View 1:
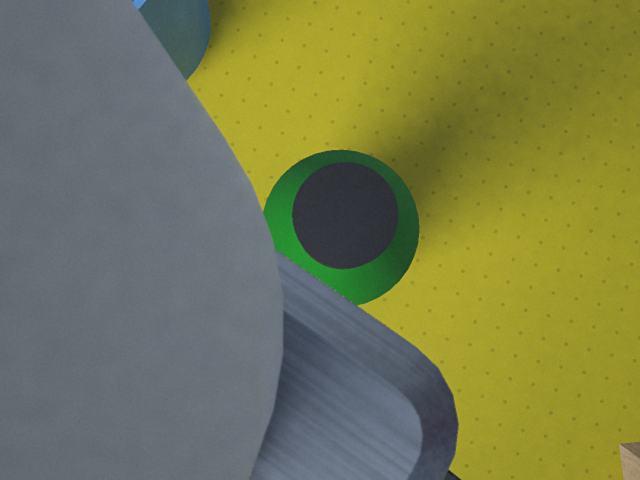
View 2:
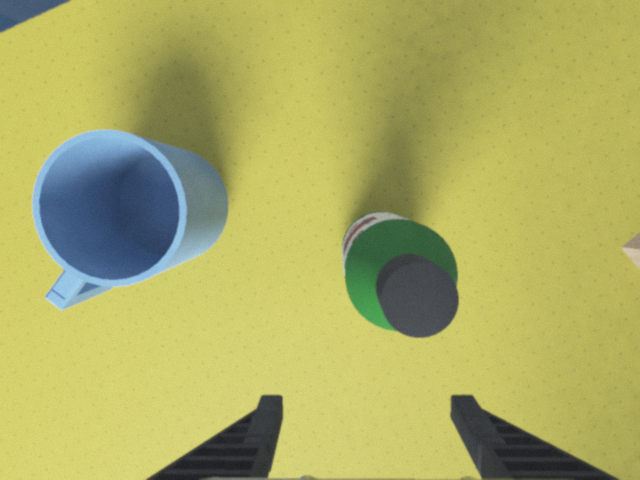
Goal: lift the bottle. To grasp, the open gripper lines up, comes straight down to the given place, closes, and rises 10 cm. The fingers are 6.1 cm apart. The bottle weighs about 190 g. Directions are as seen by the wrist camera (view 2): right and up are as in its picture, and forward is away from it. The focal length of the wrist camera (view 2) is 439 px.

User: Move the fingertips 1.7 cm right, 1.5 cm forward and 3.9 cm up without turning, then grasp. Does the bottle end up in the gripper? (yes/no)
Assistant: yes

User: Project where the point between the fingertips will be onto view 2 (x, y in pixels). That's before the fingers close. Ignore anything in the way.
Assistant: (404, 296)
